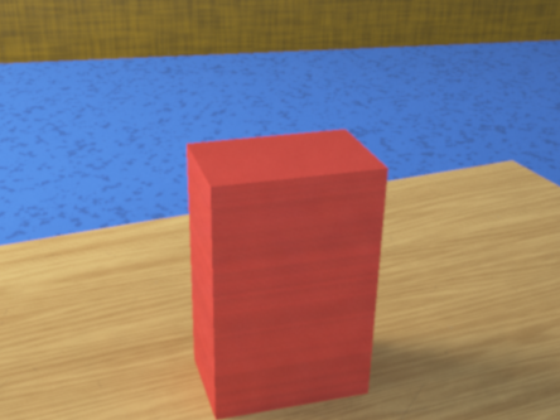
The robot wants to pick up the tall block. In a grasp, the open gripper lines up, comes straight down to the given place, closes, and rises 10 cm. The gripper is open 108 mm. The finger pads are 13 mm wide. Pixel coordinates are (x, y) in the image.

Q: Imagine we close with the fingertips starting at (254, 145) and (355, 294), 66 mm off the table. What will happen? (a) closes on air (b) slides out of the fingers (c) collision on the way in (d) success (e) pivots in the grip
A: d
